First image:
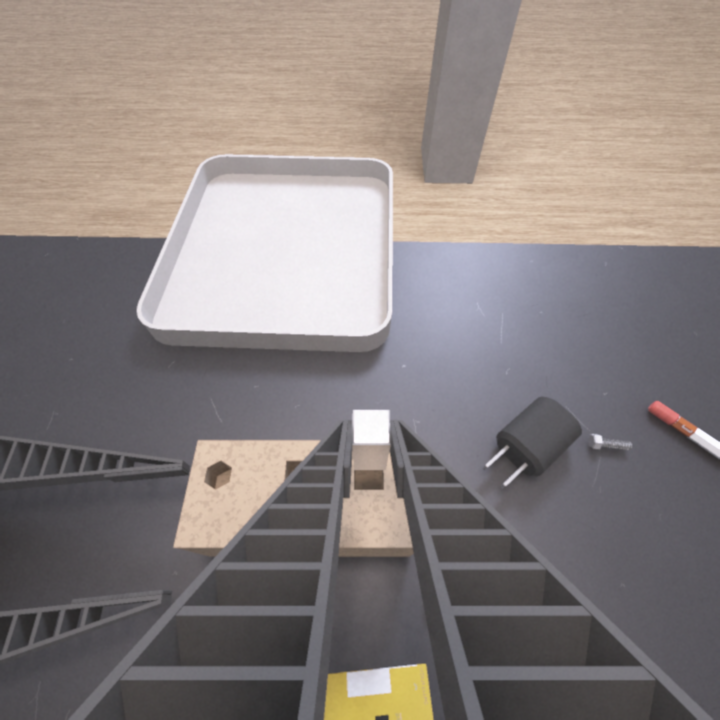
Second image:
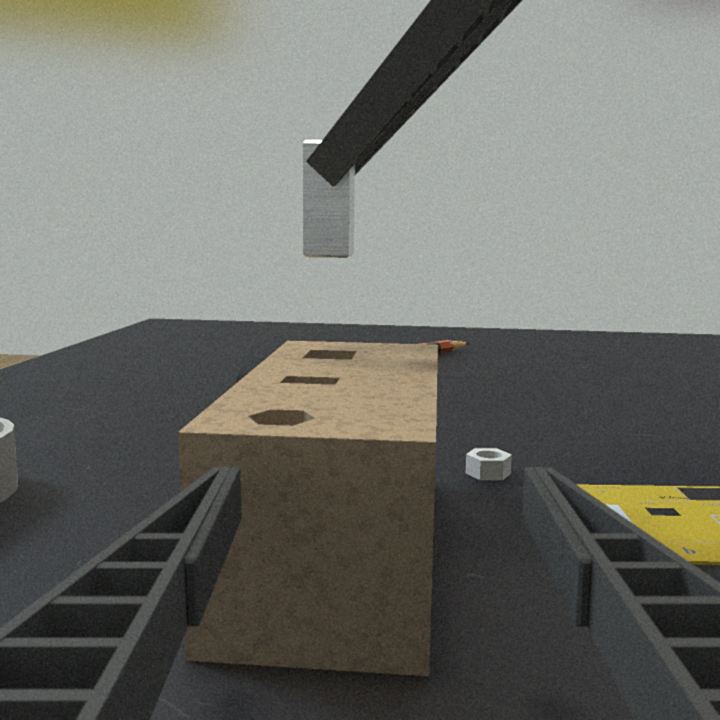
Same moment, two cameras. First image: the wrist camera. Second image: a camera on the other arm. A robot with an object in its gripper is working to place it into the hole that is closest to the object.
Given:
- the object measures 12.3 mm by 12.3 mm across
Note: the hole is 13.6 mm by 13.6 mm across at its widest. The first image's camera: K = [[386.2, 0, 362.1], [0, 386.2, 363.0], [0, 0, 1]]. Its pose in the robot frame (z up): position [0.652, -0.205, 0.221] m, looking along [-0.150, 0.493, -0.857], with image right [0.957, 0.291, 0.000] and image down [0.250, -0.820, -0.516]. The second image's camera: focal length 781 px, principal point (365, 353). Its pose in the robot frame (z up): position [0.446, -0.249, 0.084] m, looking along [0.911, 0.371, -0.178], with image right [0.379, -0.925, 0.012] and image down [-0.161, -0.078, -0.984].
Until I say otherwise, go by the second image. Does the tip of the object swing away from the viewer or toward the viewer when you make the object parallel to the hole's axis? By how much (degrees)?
0°
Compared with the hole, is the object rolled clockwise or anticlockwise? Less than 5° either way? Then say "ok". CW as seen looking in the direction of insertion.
ok
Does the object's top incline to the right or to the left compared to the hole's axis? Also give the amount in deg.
0°
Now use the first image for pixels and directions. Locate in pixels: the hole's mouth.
(368, 474)
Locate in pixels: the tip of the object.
(369, 455)
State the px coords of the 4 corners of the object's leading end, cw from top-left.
(356, 441), (383, 441), (384, 468), (355, 468)
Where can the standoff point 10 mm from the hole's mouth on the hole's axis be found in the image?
(369, 468)
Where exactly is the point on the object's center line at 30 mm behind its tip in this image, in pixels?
(371, 426)
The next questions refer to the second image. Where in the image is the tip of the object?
(329, 256)
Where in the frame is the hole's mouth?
(330, 354)
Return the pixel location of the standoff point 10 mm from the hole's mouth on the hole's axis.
(330, 319)
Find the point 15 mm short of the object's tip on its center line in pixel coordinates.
(329, 200)
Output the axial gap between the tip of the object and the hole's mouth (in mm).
27.3 mm
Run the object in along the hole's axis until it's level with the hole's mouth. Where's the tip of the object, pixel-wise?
(328, 354)
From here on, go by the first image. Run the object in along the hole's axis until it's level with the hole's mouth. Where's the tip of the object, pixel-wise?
(368, 473)
